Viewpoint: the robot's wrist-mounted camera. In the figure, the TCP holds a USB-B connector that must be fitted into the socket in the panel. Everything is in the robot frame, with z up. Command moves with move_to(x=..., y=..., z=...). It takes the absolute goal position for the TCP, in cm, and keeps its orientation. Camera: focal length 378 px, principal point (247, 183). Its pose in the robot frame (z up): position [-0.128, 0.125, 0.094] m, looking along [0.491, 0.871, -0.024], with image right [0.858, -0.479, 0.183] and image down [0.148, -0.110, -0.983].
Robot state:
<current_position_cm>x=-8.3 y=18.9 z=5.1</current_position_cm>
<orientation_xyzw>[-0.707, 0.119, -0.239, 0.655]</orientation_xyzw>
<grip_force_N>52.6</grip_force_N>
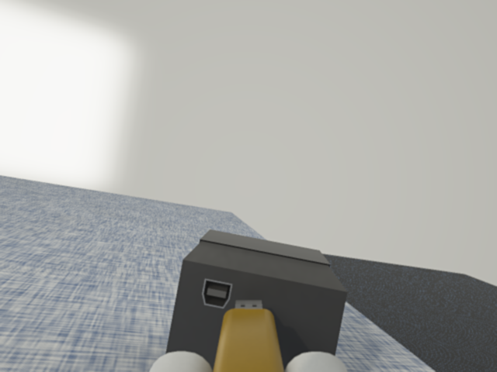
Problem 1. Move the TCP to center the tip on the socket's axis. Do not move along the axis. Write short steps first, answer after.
Now at x=-8.3 y=18.9 z=5.1
Move by x=-1.0 y=0.6 z=0.1
x: -8.3 - 1.0 = -9.3
y: 18.9 + 0.6 = 19.5
z: 5.1 + 0.1 = 5.2
So: move_to(x=-9.3, y=19.5, z=5.2)
